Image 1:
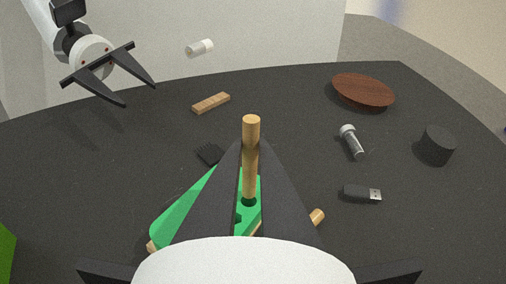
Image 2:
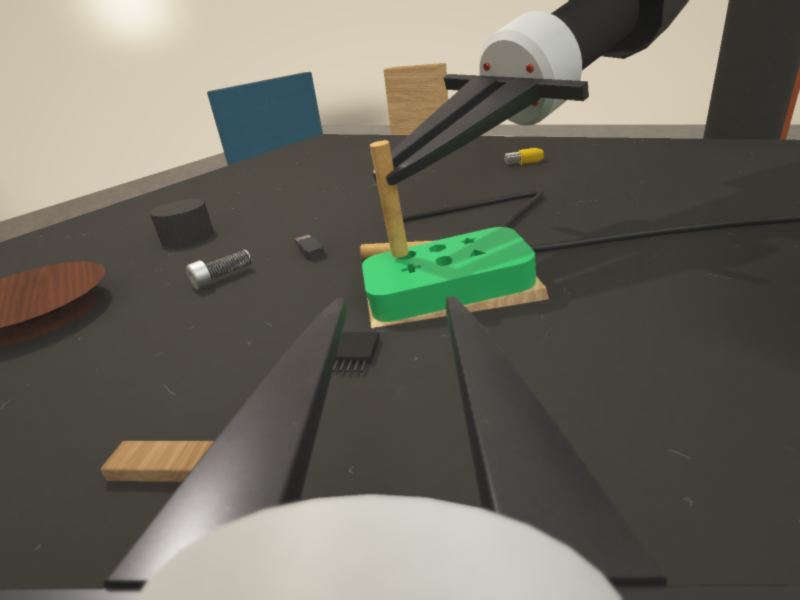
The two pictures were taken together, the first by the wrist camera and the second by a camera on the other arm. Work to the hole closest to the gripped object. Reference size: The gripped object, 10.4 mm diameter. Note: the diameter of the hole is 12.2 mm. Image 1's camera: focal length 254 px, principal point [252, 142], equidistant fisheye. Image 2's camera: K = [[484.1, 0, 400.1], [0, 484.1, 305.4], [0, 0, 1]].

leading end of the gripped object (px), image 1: [248, 193]
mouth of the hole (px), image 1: [248, 200]
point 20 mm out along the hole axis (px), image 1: [250, 182]
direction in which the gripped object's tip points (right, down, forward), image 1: [-0.03, 0.80, 0.61]
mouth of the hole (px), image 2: [406, 255]
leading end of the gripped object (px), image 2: [400, 253]
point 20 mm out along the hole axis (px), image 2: [400, 224]
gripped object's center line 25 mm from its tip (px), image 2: [392, 214]
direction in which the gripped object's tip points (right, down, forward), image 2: [0.17, 0.84, 0.52]
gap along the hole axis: 0.0032 m
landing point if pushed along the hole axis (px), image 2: [401, 258]
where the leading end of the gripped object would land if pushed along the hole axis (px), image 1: [248, 196]

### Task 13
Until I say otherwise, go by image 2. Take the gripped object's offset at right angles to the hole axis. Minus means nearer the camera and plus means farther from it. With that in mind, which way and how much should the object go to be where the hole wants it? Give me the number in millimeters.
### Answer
+2.7 mm

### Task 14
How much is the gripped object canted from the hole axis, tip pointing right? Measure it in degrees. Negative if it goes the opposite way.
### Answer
-1.0

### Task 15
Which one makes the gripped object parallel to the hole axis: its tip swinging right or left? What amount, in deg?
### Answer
right, 1.0°

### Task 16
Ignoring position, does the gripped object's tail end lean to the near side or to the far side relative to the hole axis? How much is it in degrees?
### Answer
near side, 1.4°
